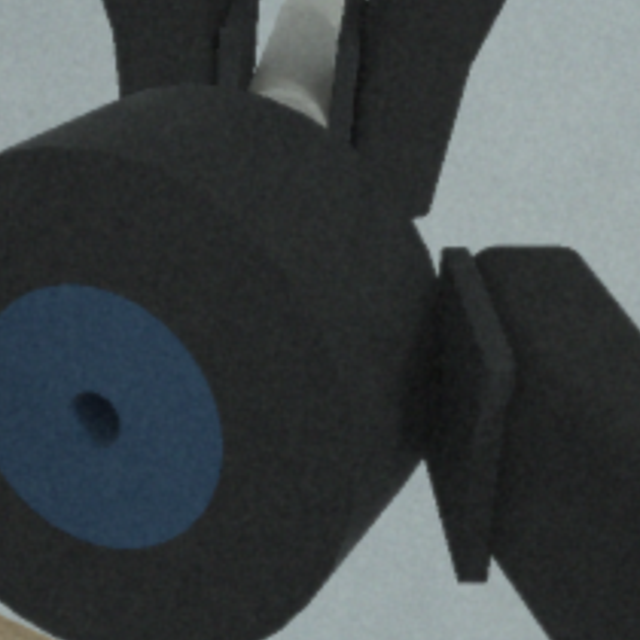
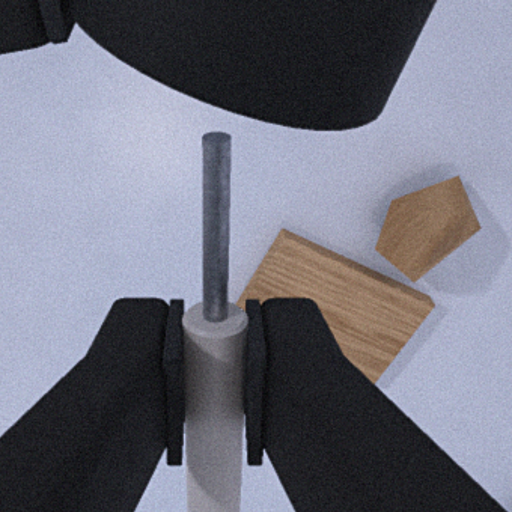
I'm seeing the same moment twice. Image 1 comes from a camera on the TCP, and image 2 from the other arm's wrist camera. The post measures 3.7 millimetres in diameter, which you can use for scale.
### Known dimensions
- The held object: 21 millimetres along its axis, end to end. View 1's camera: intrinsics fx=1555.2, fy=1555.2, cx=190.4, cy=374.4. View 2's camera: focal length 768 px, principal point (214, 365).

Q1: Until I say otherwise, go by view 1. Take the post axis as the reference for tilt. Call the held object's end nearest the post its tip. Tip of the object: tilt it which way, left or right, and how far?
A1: 19° to the left

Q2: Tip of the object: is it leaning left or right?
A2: Right.

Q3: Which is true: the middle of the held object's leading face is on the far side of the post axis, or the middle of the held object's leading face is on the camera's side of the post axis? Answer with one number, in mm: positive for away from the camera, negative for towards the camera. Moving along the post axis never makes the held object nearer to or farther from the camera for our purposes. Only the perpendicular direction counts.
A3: 5
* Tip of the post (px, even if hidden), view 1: (250, 233)
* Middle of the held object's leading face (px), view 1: (220, 323)
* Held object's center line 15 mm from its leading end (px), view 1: (135, 388)
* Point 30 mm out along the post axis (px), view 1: (201, 390)
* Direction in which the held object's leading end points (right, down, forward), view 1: [0.45, -0.36, 0.82]
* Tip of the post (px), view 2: (216, 137)
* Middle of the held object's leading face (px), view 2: (226, 48)
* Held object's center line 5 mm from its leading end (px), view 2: (240, 7)
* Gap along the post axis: 9 mm
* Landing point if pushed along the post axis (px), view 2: (225, 123)
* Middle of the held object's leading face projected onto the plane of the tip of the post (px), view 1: (234, 278)
